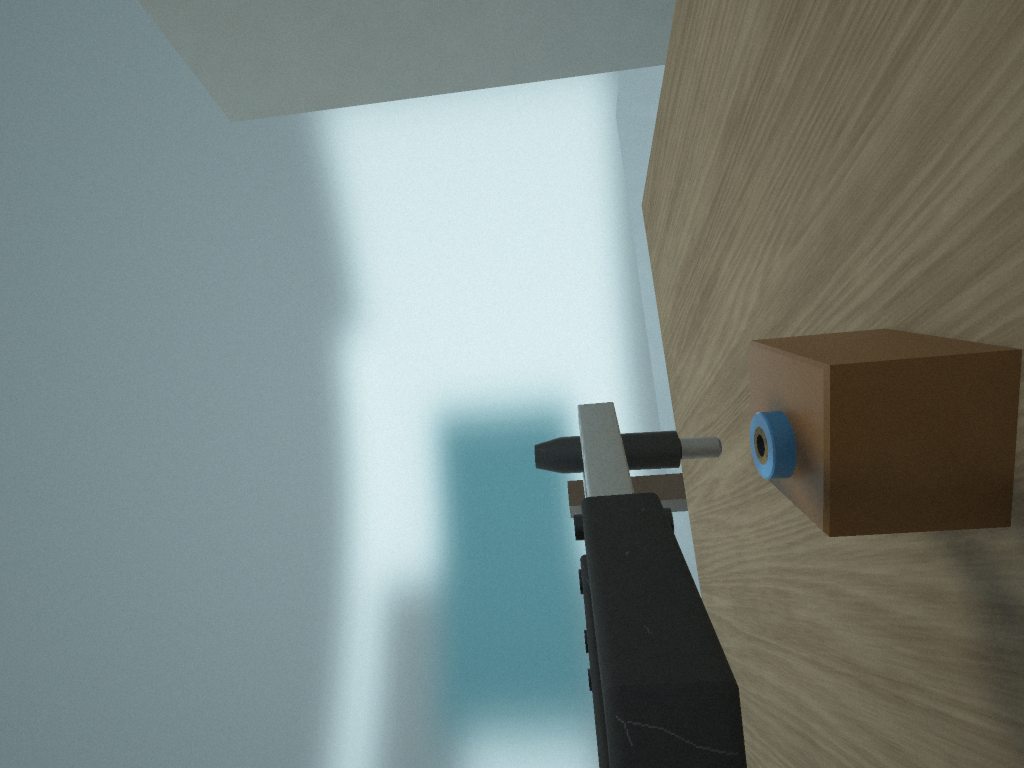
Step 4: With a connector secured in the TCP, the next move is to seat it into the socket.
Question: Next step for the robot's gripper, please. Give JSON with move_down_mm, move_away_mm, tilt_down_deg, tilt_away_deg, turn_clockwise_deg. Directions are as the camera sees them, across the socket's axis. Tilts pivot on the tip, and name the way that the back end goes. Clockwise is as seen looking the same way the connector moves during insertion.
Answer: {"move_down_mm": 0.5, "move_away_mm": 0.4, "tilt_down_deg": 1, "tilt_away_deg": 0, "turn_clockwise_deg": 0}

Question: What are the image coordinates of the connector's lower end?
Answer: [719, 446]

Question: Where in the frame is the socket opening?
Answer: [760, 445]

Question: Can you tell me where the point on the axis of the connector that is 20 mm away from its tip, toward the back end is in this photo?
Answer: [641, 450]

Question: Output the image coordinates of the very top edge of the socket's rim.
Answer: [759, 434]

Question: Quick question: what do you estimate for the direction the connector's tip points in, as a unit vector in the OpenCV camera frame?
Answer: [0.99, -0.06, -0.09]

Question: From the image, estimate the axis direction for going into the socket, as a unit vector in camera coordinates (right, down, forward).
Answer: [0.99, -0.08, -0.09]

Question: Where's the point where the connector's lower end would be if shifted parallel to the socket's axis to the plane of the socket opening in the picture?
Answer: [761, 443]

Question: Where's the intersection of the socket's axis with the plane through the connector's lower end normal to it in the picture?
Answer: [719, 448]
